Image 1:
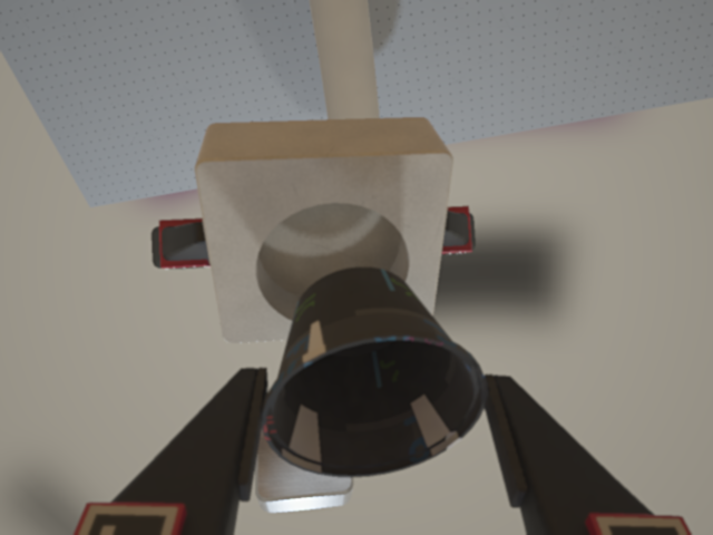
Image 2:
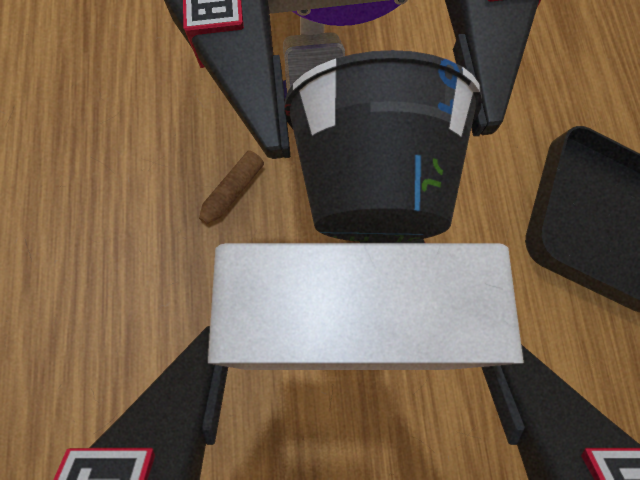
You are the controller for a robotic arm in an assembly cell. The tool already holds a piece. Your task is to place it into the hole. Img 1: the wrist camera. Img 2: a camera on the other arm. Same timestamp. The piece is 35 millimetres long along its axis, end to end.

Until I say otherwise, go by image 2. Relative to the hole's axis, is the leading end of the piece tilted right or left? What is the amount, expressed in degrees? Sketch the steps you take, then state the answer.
Leading end at [381, 227]
30 mm back along its center line: [380, 123]
If it were straight, that would be at [376, 127]
The difference has a component of 3.8 px right
At about 3.59 px/mm, that's 3.8 / 3.59 = 1.1 mm
Its back end leans asin(1.1 / 30) = 2° that way, so its leading end points left
So: left, 2°
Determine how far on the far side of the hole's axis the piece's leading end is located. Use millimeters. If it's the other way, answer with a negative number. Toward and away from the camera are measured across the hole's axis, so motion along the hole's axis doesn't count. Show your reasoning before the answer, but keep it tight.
Image 2: leading end at [381, 227], hole at [358, 269]
Image 1: leading end at [355, 314], hole at [333, 270]
Let g be the gap along the axis, d the offset away from image 2's camera, and s the offset to the right in image 2
s ≈ 6.6 mm
In image 2 it looks 10.9 mm out along the axis: 0.97 g - 0.22 d + 0.01 s = 10.9
In image 1 it looks 13.3 mm out along the axis: 0.59 g - 0.78 d + 0.19 s = 13.3
Solving: g = 9.3 mm, d = -8.4 mm
So: -8.4
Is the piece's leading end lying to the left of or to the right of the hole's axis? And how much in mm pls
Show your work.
Leading end at [381, 227], hole at [358, 269]
Gap along the axis ≈ 9.2 mm
Pushed straight in, it lands at [382, 261]
Its miss has a component of 24.9 px right
Scale that way ≈ 3.77 px/mm
Offset = 24.9 / 3.77 = 6.6 mm
So: right, 6.6 mm
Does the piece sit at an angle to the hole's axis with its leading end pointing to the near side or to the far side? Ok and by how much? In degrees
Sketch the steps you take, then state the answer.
Leading end at [381, 227]
30 mm back along its center line: [380, 123]
If it were straight, that would be at [376, 127]
The difference has a component of 3.2 px to the near side
At about 1.83 px/mm, that's 3.2 / 1.83 = 1.7 mm
Its back end leans asin(1.7 / 30) = 3° that way, so its leading end points to the far side
So: far side, 3°
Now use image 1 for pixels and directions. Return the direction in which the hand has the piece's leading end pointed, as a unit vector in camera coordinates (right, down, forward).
[-0.14, -0.61, 0.78]
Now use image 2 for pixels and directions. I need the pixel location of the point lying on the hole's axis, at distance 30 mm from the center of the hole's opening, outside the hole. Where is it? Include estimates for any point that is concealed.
[355, 170]
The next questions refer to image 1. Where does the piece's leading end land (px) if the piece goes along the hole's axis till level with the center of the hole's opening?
[351, 294]
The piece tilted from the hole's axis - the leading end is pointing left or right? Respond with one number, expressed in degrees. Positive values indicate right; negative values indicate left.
-1
